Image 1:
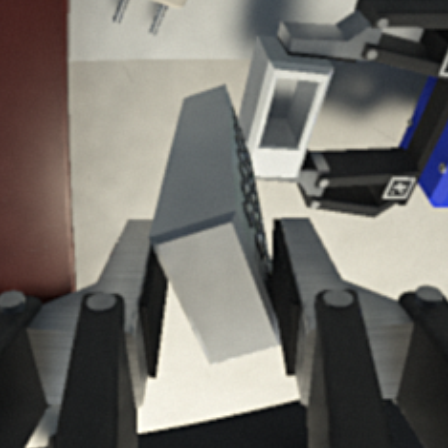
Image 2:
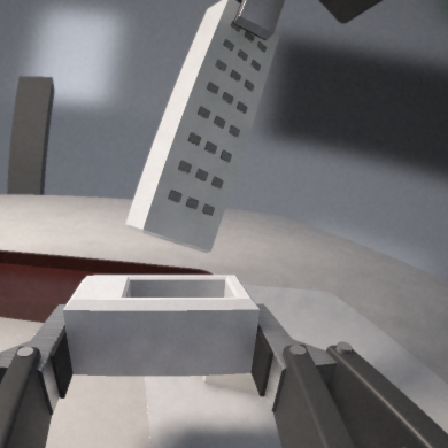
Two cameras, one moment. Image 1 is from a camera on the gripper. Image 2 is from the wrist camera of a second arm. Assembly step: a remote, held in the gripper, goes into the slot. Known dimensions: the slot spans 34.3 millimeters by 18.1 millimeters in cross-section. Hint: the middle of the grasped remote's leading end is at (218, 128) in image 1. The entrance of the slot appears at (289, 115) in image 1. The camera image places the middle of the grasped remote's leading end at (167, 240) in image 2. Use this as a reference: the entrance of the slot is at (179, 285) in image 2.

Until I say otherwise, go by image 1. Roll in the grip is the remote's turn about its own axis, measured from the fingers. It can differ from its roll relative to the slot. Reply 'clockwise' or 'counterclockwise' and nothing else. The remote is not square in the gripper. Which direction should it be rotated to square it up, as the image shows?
clockwise
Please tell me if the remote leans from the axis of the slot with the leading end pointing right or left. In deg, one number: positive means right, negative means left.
1
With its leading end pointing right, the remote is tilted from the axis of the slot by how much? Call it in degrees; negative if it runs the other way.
1
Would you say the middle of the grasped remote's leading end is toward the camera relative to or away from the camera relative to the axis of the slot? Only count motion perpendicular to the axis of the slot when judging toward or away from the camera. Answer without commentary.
toward
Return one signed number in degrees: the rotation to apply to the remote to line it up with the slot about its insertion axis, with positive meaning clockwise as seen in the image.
27
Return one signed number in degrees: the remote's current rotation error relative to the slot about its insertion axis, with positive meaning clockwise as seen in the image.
-27
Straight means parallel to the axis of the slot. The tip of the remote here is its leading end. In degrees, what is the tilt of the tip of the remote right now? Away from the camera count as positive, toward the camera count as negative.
+21°
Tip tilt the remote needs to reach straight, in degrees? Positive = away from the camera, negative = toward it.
-21°
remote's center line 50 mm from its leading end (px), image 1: (219, 174)
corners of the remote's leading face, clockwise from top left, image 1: (188, 99), (223, 87), (247, 157), (214, 168)
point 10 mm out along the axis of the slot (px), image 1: (295, 129)
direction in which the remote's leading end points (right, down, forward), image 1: [-0.05, -0.40, 0.92]
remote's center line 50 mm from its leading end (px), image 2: (204, 130)
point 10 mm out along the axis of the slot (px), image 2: (180, 256)
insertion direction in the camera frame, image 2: [-0.02, 0.94, 0.34]
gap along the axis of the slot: 8.5 mm
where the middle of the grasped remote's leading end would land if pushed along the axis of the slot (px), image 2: (167, 260)
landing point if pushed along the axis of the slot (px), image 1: (215, 116)
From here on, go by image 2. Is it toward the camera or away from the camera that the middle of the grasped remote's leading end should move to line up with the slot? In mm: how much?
toward, 30.7 mm
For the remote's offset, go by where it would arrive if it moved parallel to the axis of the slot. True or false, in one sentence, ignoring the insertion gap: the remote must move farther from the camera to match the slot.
False, it must not move farther from the camera.
